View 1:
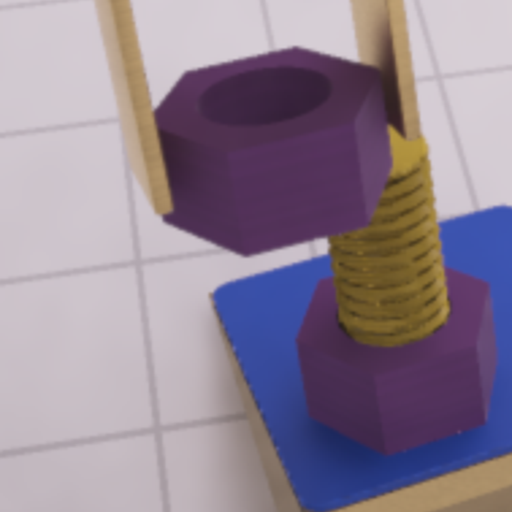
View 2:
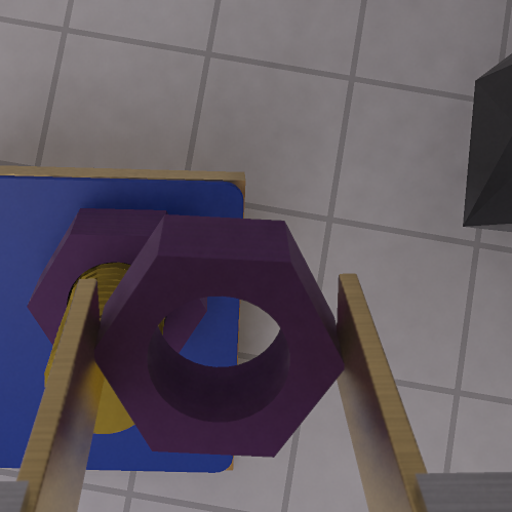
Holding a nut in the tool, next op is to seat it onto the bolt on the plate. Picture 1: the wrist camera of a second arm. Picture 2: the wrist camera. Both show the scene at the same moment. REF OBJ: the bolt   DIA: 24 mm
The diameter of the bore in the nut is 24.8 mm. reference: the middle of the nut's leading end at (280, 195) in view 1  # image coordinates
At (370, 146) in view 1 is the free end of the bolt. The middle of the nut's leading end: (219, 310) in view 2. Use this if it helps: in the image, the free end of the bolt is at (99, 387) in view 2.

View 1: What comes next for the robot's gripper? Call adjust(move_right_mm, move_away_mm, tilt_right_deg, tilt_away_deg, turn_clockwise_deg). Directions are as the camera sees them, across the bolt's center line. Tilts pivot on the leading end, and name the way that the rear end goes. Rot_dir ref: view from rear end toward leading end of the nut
adjust(18.8, 26.3, -1, -2, 0)
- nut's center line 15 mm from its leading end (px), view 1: (268, 122)
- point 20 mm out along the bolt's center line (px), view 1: (357, 57)
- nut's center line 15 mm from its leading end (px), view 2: (218, 346)
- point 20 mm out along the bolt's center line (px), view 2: (88, 439)
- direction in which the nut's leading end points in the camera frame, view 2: [0.02, -0.40, 0.92]
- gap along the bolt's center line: 6.9 mm
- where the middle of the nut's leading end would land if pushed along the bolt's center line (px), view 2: (219, 296)
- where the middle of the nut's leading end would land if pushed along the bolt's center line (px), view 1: (285, 226)
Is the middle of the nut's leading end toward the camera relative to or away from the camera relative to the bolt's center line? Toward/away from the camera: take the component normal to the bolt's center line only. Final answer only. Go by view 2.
toward
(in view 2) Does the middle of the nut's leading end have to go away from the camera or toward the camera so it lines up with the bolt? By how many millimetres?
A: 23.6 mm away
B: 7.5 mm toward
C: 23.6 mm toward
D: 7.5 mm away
A
